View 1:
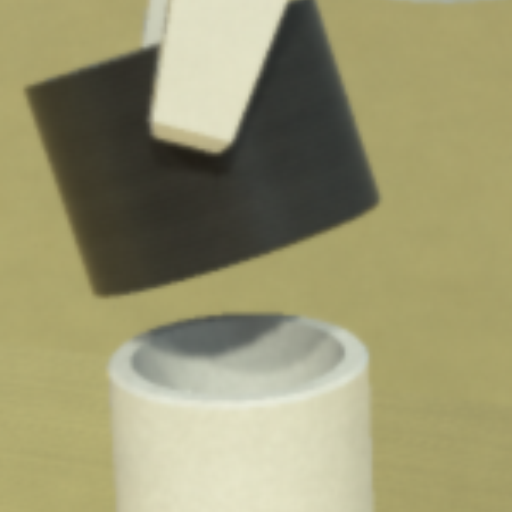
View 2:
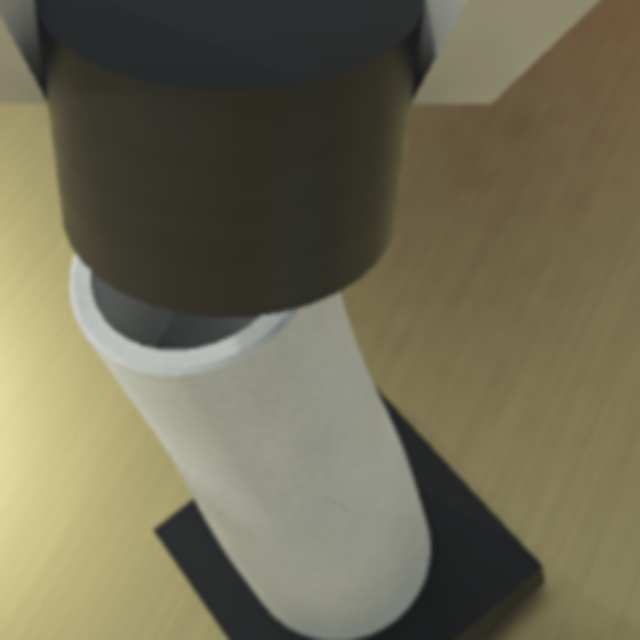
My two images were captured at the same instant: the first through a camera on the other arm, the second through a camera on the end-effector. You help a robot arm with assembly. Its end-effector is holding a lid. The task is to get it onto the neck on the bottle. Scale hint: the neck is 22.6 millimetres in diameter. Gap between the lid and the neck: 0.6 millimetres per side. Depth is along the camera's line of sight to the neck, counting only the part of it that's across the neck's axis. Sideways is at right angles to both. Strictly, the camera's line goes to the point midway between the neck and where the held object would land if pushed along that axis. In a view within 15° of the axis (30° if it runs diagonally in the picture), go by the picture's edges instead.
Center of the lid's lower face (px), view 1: (238, 248)
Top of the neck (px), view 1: (238, 355)
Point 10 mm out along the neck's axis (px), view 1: (233, 246)
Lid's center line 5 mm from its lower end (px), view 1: (220, 195)
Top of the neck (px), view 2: (190, 256)
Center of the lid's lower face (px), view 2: (229, 202)
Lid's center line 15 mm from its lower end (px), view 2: (229, 38)
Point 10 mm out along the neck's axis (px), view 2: (156, 189)
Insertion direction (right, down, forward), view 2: [0.25, 0.55, 0.80]
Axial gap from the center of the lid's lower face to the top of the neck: 7.9 mm
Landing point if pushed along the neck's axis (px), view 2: (252, 256)
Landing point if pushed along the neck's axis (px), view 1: (241, 333)

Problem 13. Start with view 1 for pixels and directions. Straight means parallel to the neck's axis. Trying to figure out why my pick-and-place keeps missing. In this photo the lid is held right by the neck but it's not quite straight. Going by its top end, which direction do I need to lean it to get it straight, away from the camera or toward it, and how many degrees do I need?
Toward the camera, 12.9°

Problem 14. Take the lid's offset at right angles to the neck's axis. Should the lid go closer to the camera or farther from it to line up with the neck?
Closer

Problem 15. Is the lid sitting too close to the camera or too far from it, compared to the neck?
Too far

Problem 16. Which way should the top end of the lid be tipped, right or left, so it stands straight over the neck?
It should be tipped right.

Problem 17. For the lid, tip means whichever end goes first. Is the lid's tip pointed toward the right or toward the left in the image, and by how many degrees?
Toward the right, 15.6°

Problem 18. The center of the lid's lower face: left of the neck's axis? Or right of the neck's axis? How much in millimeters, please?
Right, 0.4 mm

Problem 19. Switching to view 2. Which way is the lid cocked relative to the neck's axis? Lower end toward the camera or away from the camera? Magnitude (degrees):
Toward, 9.1°

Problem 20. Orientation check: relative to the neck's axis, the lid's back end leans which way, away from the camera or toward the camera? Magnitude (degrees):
Away, 9.1°
